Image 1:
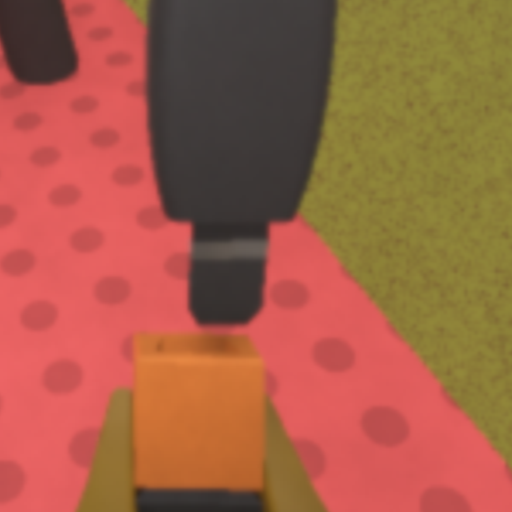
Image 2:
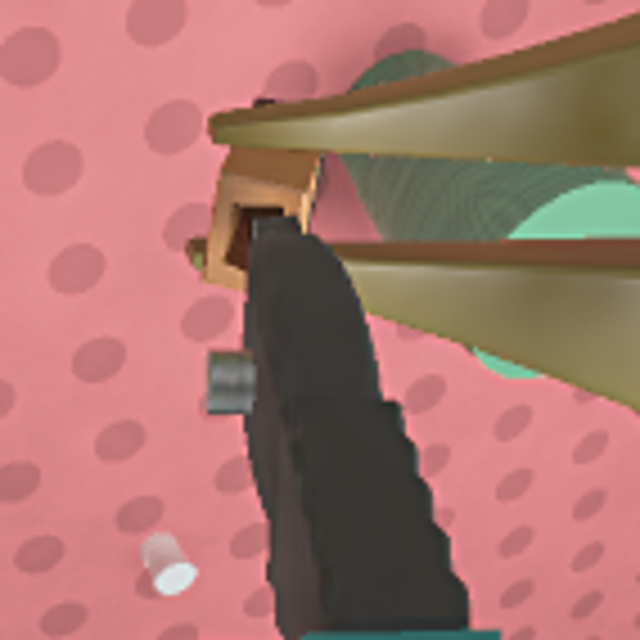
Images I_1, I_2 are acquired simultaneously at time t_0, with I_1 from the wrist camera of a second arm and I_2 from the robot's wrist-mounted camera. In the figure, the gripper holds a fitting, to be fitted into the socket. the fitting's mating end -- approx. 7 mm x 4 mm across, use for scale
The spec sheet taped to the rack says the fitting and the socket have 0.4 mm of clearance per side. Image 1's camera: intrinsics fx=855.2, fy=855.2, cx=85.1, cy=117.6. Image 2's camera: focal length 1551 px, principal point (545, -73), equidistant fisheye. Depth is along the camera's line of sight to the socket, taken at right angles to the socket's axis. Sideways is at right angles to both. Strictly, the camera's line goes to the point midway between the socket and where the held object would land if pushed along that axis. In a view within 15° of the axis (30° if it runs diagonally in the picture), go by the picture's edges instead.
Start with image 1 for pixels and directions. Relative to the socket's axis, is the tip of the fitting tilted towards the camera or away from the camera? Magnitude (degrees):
14° away
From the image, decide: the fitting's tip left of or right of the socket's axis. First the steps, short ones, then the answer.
Tip at (219, 319), socket at (195, 344)
Gap along the axis ≈ 3.0 mm
Pushed straight in, it lands at (218, 351)
Its miss has a component of 23.3 px right
Scale that way ≈ 10.61 px/mm
Offset = 23.3 / 10.61 = 2.2 mm
Final answer: right
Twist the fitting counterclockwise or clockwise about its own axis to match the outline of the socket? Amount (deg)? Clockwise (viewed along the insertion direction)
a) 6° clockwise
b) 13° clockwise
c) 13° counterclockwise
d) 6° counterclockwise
a
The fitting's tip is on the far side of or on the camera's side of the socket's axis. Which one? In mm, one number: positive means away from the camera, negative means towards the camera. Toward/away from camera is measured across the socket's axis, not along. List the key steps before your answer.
Image 1: tip at (219, 319), socket at (195, 344)
Image 2: tip at (270, 237), socket at (252, 239)
Let g be the gap along the axis, d the offset away from image 1's camera, and s the offset to the right in image 1
s ≈ 2.2 mm
In image 1 it looks 2.4 mm out along the axis: 0.96 g + 0.29 d = 2.4
In image 2 it looks 1.5 mm across the axis (right is positive): -1.0 d - 0.04 s = 1.5
Solving: g = 3.0 mm, d = -1.6 mm
Final answer: -1.6
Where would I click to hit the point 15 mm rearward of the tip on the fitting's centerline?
(229, 168)
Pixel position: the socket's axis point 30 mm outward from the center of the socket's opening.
(199, 32)
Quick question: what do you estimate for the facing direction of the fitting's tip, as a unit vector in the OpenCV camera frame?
[-0.02, 0.96, 0.27]
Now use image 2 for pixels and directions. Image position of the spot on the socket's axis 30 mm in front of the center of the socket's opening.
(193, 394)
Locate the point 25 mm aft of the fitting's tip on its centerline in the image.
(303, 375)
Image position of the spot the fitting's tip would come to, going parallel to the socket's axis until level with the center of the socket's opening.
(275, 224)
